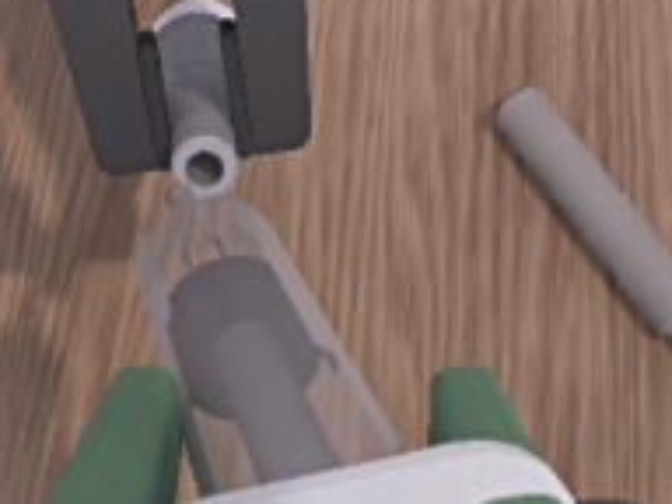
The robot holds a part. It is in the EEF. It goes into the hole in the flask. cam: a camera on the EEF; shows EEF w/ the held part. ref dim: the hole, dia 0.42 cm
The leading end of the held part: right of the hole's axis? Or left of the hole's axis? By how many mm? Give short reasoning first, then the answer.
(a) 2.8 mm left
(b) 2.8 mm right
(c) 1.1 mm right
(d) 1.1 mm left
Tip at [178, 194], hole at [204, 169]
Gap along the axis ≈ 2.6 mm
Pushed straight in, it lands at [178, 187]
Its miss has a component of 26.3 px left
Scale that way ≈ 9.3 px/mm
Offset = 26.3 / 9.3 = 2.8 mm
So: a

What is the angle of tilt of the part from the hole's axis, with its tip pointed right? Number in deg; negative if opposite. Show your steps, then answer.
Tip at [178, 194]
50 mm back along its center line: [258, 381]
If it were straight, that would be at [178, 408]
The difference has a component of 81.0 px right
At about 13.45 px/mm, that's 81.0 / 13.45 = 6.0 mm
Its rear end leans asin(6.0 / 50) = 7° that way, so its tip points left
So: -7

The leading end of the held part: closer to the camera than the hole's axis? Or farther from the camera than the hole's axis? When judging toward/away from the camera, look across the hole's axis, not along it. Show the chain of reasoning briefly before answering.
Tip at [178, 194], hole at [204, 169]
Gap along the axis ≈ 2.6 mm
Pushed straight in, it lands at [178, 187]
Its miss has a component of 17.2 px farther from the camera
Scale that way ≈ 8.82 px/mm
Offset = 17.2 / 8.82 = 2.0 mm
So: farther

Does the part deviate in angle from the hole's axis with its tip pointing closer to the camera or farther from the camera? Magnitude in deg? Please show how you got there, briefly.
Tip at [178, 194]
50 mm back along its center line: [258, 381]
If it were straight, that would be at [178, 408]
The difference has a component of 22.7 px closer to the camera
At about 11.89 px/mm, that's 22.7 / 11.89 = 1.9 mm
Its rear end leans asin(1.9 / 50) = 2° that way, so its tip points farther from the camera
So: farther, 2°

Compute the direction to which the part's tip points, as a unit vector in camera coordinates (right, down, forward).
[-0.20, -0.13, 0.97]

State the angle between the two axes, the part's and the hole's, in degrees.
7°
